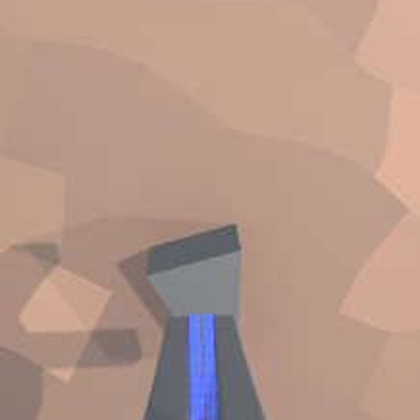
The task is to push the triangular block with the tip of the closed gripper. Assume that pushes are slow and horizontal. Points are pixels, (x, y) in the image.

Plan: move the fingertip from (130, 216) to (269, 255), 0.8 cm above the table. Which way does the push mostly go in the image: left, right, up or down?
right

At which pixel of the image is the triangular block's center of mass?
(206, 293)

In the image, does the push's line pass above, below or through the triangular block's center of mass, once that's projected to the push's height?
Above it

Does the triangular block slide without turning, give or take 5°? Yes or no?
No
